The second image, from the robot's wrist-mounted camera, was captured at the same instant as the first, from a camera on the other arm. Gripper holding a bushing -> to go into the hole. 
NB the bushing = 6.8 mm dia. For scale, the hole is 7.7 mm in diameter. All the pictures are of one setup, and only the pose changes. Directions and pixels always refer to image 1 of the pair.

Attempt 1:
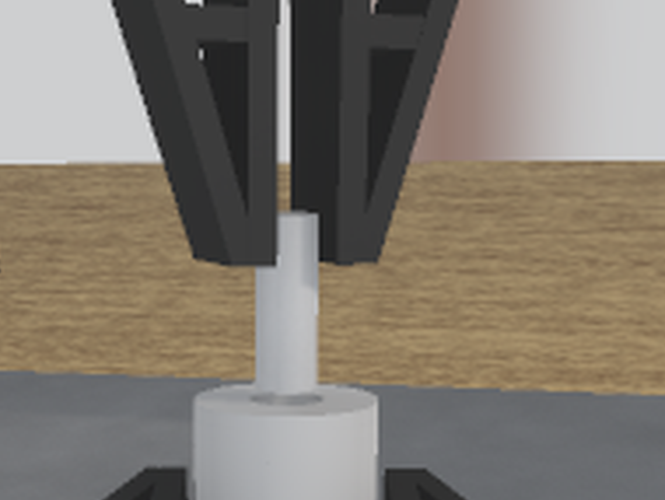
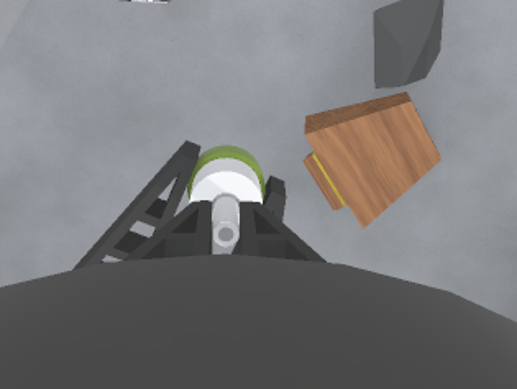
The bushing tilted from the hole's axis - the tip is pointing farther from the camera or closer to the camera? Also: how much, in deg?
0 degrees
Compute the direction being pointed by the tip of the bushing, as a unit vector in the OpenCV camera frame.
[-0.01, 0.96, 0.27]

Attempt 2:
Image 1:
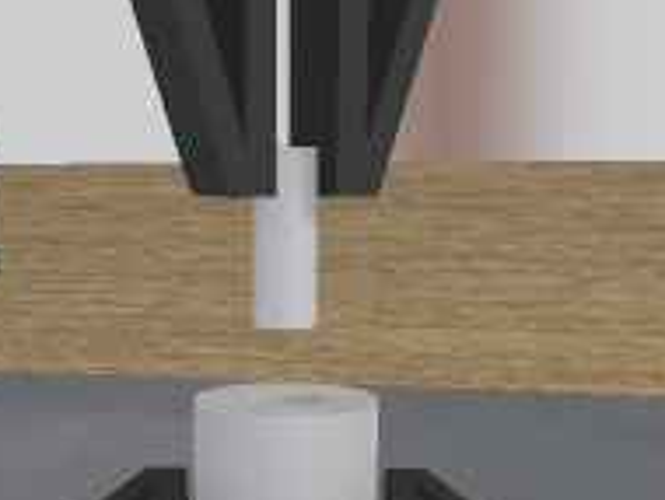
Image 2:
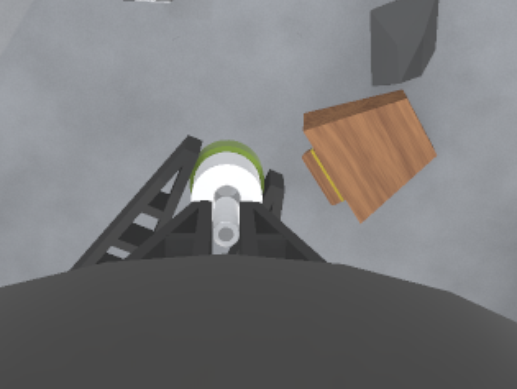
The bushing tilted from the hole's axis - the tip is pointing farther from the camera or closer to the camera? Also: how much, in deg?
0 degrees
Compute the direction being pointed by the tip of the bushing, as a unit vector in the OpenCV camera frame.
[-0.01, 0.96, 0.27]

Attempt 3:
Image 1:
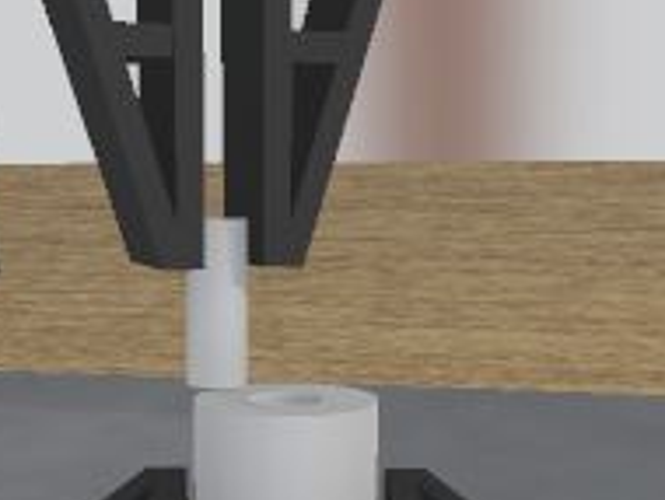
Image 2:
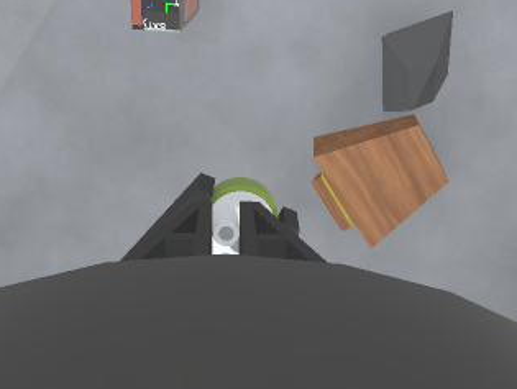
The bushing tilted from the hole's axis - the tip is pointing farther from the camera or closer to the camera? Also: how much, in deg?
closer, 3 degrees
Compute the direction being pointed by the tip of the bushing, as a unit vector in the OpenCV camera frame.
[-0.02, 0.98, 0.22]

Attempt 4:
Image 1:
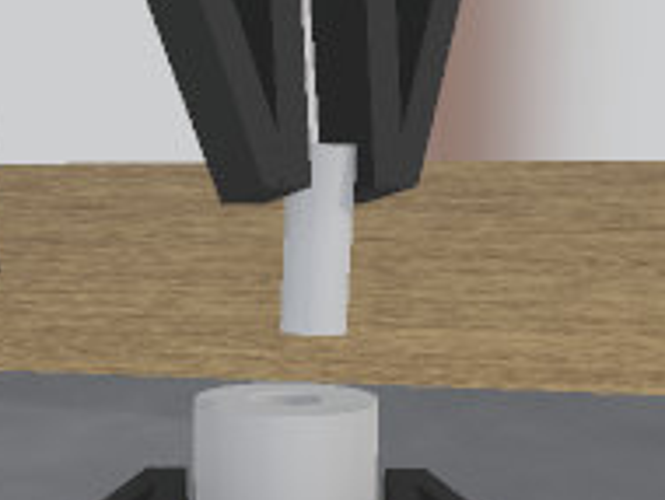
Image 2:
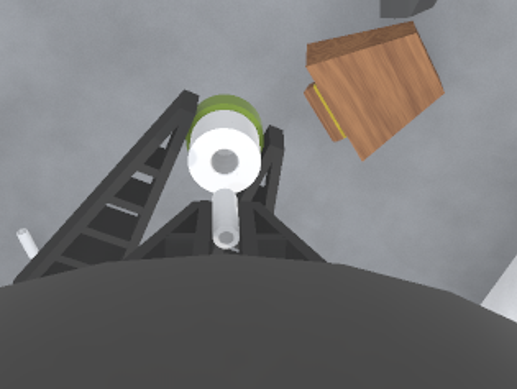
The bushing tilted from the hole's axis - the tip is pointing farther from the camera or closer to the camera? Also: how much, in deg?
farther, 1 degree
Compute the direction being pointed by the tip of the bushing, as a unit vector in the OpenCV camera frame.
[-0.05, 0.96, 0.28]

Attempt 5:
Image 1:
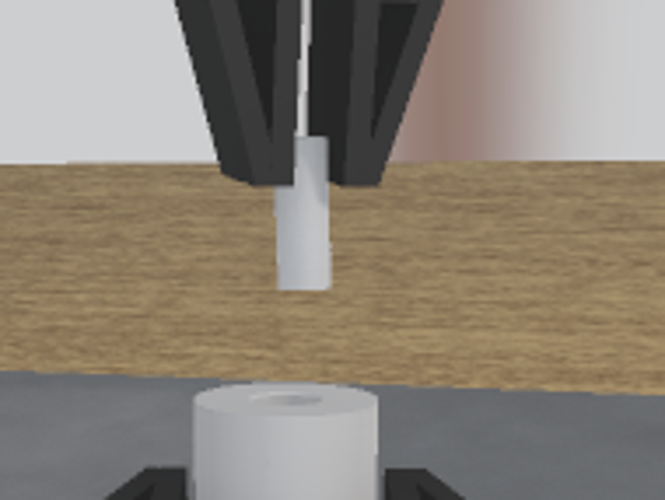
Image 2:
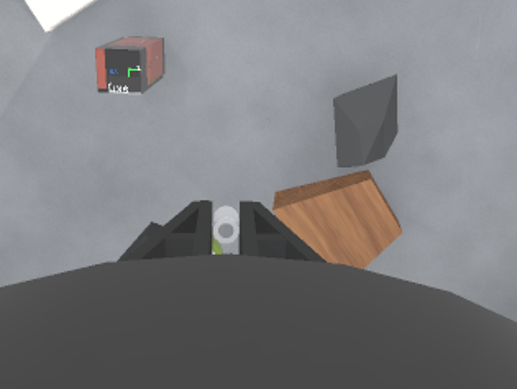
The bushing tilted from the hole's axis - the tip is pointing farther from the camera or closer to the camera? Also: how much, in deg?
closer, 5 degrees
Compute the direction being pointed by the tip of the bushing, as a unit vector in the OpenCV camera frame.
[0.03, 0.98, 0.18]
